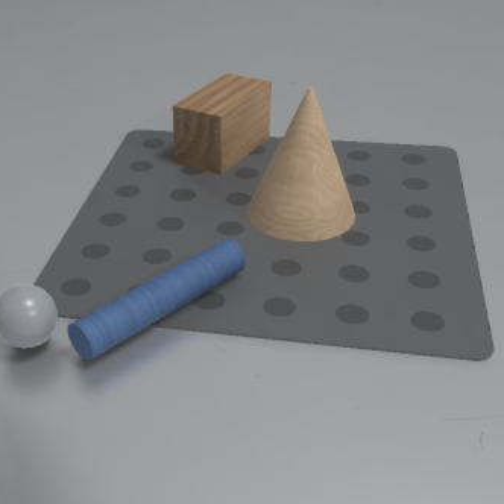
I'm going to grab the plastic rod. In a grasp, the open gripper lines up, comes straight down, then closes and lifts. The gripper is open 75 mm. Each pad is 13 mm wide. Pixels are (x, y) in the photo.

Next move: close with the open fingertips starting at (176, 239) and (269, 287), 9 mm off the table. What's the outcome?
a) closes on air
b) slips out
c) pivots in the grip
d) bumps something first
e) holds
e
